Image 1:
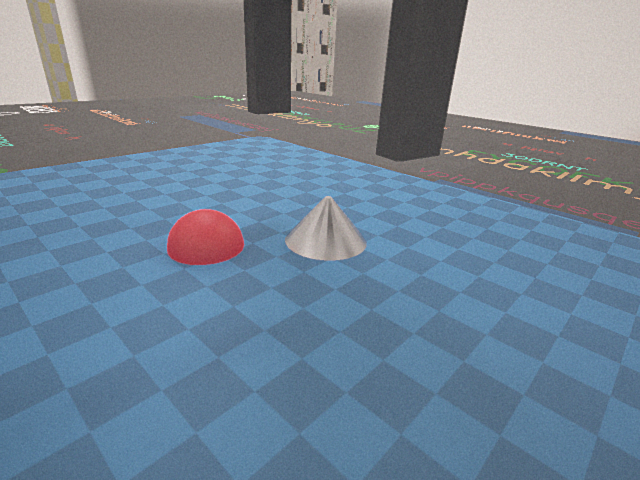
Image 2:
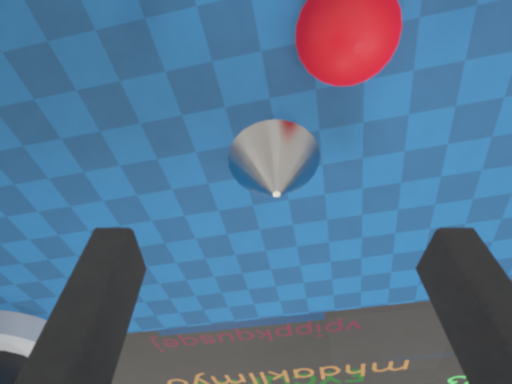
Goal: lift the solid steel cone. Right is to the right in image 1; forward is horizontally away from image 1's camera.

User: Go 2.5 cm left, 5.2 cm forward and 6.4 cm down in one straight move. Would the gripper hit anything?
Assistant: Yes.
